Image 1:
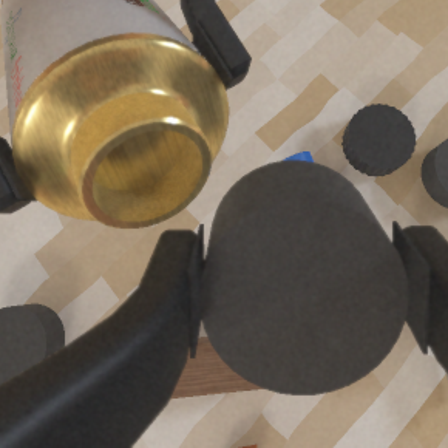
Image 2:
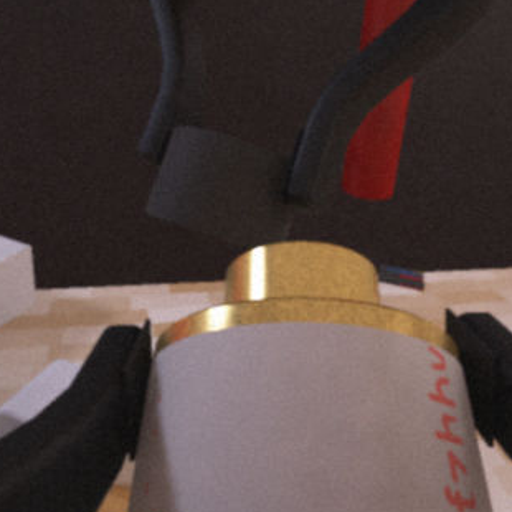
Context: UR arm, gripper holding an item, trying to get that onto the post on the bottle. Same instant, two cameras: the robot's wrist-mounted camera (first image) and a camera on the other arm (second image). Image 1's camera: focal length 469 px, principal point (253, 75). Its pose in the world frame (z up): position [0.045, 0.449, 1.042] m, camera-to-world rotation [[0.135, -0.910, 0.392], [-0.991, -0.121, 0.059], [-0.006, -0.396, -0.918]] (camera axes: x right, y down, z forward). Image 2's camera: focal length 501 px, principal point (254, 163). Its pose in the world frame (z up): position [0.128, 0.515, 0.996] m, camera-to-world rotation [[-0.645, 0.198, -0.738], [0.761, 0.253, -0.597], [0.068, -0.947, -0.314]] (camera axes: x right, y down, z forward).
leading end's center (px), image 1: (292, 239)
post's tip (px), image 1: (150, 177)
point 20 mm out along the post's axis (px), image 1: (183, 251)
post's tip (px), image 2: (300, 277)
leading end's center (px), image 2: (212, 235)
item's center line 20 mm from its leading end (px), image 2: (240, 153)
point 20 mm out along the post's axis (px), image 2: (299, 189)
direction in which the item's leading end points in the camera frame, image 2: [-0.32, 0.94, -0.14]
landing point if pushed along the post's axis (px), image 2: (204, 310)
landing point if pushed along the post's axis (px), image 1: (251, 182)
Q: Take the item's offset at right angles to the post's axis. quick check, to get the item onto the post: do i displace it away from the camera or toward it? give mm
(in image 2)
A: toward the camera, 16.9 mm
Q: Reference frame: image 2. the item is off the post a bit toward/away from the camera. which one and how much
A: away, 16.9 mm
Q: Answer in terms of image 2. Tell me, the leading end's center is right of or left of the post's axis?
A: left
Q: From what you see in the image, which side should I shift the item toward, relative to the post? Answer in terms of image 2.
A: The right
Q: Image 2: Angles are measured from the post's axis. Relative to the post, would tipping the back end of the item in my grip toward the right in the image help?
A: No
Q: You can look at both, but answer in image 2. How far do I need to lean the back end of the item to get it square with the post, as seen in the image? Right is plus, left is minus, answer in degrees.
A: -16°
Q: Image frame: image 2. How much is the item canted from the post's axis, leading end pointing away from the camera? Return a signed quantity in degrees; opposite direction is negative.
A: +31
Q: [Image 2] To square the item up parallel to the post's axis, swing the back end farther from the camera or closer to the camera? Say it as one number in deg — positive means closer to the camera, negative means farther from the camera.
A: -31
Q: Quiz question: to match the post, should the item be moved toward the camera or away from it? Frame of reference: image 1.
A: Toward it
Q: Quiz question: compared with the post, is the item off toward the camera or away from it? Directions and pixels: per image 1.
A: Away from it
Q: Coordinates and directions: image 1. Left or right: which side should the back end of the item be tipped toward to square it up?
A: Right
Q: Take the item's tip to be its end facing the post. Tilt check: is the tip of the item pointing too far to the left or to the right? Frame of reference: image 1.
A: right
